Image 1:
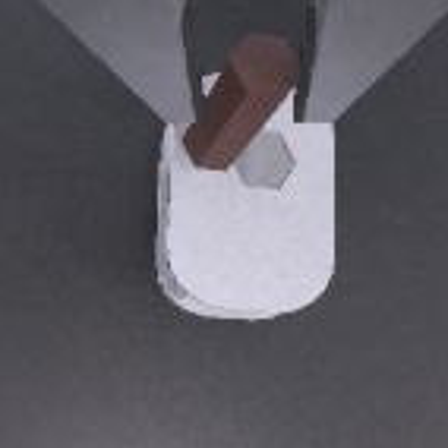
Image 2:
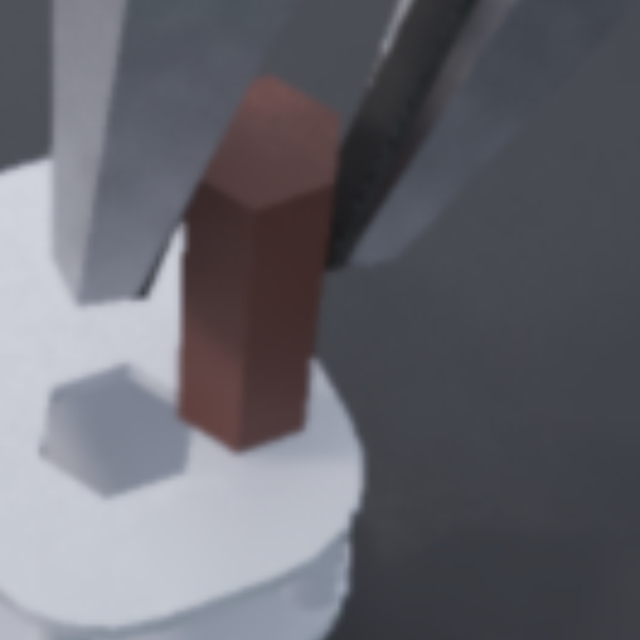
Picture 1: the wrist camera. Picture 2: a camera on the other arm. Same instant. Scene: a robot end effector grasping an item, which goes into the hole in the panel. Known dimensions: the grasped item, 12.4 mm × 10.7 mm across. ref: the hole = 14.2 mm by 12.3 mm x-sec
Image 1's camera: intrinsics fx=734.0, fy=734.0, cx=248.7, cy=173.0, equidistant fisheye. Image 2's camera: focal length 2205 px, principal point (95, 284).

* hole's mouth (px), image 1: (262, 158)
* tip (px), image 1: (211, 144)
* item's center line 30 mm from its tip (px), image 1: (259, 75)
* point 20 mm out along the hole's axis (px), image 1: (296, 124)
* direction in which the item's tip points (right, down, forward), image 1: [-0.30, 0.33, 0.89]
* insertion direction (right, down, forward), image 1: [-0.27, 0.28, 0.92]
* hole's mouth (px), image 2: (117, 429)
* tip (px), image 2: (244, 392)
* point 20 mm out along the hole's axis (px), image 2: (116, 277)
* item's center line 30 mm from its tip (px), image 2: (260, 171)
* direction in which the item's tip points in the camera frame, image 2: [0.02, 0.57, 0.82]
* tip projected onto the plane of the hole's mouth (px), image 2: (243, 400)
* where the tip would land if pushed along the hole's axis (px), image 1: (210, 146)
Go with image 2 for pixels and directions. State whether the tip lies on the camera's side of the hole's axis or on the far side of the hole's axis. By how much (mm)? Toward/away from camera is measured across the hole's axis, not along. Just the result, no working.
far side, 3.4 mm
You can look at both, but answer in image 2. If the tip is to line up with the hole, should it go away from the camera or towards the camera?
towards
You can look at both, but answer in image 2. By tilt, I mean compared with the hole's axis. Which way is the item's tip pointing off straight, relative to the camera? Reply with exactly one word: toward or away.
away
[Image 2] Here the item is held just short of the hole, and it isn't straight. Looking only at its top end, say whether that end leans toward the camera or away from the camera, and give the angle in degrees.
Toward the camera, 4.0°
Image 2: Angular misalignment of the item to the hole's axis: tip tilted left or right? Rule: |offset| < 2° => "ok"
ok
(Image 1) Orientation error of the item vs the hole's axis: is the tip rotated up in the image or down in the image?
down
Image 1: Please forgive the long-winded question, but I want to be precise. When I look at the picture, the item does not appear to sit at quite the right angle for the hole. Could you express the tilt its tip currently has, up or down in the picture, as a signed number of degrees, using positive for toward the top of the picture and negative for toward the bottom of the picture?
-3.6°
